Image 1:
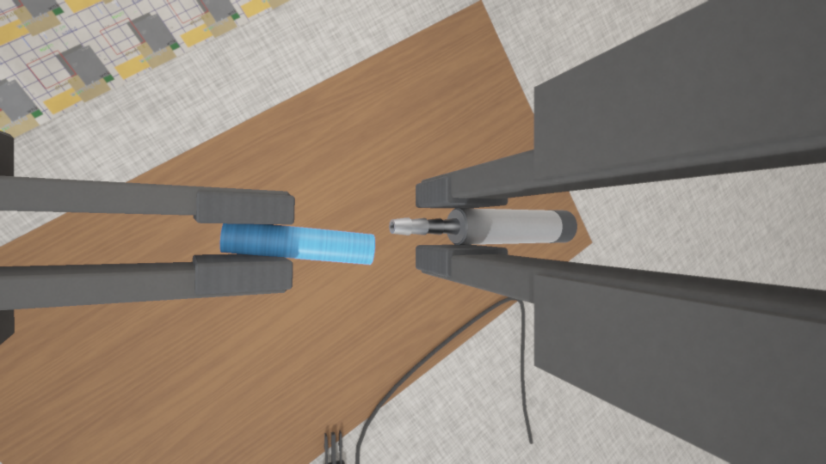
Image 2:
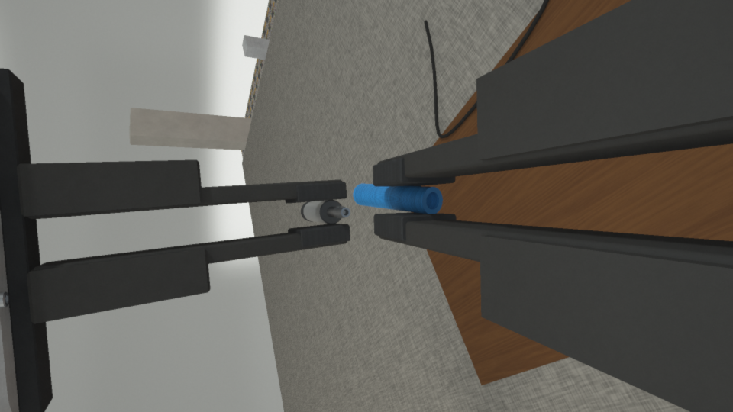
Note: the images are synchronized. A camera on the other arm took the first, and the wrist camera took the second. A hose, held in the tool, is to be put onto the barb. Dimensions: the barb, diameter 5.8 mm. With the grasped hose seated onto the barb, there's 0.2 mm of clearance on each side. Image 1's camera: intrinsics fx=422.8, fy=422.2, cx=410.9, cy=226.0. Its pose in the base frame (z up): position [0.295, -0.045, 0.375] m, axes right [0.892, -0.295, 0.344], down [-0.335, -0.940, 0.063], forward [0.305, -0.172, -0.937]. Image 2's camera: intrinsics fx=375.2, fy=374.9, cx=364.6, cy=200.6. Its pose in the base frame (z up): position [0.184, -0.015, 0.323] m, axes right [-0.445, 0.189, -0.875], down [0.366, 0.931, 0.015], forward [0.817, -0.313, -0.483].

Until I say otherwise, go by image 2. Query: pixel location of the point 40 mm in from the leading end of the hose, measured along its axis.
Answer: [422, 199]
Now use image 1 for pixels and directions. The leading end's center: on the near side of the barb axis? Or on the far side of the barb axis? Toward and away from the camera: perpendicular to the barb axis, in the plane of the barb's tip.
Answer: far side
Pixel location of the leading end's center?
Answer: [372, 249]
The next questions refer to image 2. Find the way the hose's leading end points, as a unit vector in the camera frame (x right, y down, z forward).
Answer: [-0.56, -0.07, 0.83]
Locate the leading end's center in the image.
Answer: [362, 194]
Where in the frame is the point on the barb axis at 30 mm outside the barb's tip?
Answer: [368, 213]
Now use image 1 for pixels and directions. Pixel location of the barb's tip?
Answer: [392, 226]
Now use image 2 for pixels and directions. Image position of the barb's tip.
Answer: [345, 212]
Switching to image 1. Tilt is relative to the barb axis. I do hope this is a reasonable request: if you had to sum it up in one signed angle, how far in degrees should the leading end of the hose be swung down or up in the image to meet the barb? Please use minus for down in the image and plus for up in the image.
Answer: +6.4°
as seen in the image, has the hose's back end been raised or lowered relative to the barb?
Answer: it's been raised.
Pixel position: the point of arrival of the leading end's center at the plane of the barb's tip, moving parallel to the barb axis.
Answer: [382, 249]
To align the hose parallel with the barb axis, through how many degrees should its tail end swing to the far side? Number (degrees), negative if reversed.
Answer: -13.6
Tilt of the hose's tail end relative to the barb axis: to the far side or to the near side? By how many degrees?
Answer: far side, 13.6°
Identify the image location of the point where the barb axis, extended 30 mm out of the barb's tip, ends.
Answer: [297, 226]
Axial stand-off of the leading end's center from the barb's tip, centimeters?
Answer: 0.37 cm
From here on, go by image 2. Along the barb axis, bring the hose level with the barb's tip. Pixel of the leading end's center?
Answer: [359, 194]
